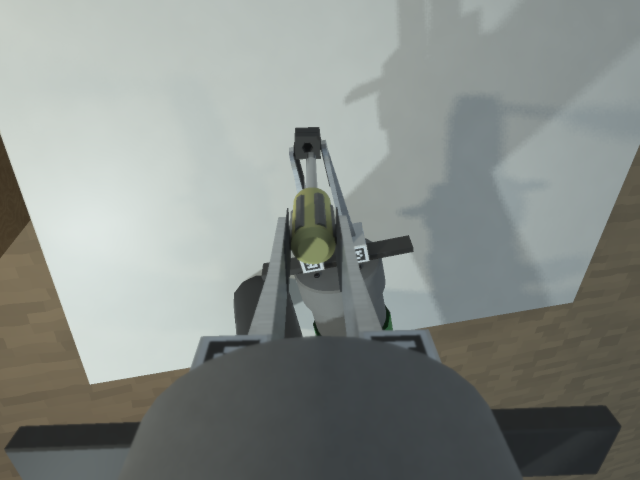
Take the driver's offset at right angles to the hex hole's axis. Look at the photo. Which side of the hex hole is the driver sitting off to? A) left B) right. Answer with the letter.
B
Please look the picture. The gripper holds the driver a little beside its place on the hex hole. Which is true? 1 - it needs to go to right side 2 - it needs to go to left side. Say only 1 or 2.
2
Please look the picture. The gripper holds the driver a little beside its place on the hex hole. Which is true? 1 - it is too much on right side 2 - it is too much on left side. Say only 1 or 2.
1
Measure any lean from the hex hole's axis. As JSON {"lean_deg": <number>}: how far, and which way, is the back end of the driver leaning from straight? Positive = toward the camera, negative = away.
{"lean_deg": -3}
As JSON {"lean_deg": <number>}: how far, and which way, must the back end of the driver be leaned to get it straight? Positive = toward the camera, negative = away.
{"lean_deg": 3}
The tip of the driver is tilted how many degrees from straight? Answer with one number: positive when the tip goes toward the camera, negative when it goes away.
+3°
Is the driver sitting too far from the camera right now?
Yes
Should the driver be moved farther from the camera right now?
No
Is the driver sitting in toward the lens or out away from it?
out
